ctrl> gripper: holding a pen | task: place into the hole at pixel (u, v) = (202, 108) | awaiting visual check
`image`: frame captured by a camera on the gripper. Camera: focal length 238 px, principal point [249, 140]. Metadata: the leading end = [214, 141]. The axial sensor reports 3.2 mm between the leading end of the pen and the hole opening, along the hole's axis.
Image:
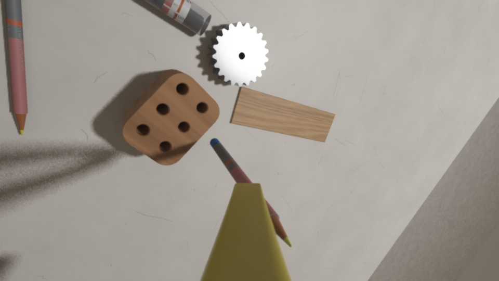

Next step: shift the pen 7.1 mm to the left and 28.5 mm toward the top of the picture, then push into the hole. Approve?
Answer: No. Swing the pen's back end 3° to the right, pivoting on its leading end. Then make that move, and guide it straight in.
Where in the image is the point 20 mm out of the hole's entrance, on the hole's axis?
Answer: [209, 114]
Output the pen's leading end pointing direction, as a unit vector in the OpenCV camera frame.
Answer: [-0.39, -0.35, 0.86]
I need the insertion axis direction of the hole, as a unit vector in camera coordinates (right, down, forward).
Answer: [-0.43, -0.33, 0.84]
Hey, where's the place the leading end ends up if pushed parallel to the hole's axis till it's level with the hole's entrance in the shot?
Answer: [212, 140]
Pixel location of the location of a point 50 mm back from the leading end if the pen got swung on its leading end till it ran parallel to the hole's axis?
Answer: [237, 168]
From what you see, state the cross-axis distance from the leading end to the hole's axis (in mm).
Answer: 29.4 mm
